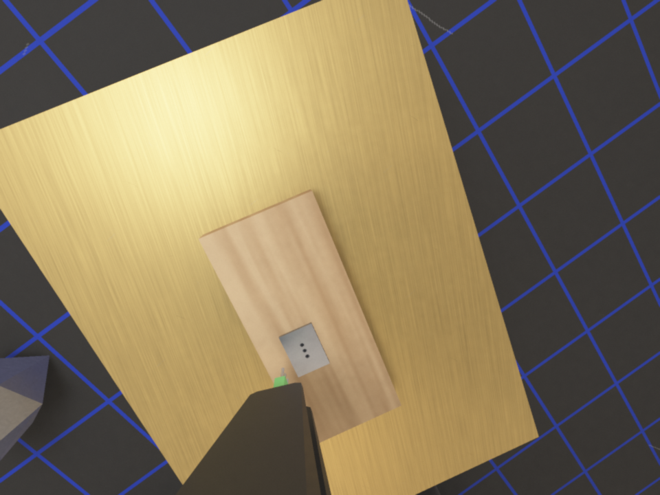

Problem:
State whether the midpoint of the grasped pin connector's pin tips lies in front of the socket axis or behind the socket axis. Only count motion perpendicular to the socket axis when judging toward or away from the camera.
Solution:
behind

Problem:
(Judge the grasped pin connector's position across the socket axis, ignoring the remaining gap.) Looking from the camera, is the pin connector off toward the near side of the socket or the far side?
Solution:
Far side

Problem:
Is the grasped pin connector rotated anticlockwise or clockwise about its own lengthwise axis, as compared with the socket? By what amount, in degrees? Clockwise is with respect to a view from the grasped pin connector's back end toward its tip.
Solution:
7° clockwise

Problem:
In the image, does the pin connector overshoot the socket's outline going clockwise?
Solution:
Yes.

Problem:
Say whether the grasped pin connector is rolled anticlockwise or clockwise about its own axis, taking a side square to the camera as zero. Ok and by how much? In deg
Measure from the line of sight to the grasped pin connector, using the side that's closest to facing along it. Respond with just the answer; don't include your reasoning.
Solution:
22° anticlockwise

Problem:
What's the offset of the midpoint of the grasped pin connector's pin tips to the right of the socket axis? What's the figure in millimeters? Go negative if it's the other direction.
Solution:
-7.7

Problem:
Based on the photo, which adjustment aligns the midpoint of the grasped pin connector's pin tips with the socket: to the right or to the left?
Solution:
right

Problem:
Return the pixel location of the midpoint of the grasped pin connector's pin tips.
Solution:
(285, 374)

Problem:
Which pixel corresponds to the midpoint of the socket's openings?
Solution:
(304, 350)

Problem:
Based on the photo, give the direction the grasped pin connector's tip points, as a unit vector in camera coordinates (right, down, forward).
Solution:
[-0.04, -0.39, 0.92]

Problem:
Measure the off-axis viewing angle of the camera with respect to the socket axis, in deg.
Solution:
29

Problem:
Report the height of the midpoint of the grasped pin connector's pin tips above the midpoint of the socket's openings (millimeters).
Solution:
7.4

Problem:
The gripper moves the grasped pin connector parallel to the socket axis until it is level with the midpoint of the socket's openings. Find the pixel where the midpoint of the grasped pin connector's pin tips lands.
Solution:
(284, 363)

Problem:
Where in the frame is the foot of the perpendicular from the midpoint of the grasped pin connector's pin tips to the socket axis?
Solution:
(306, 361)
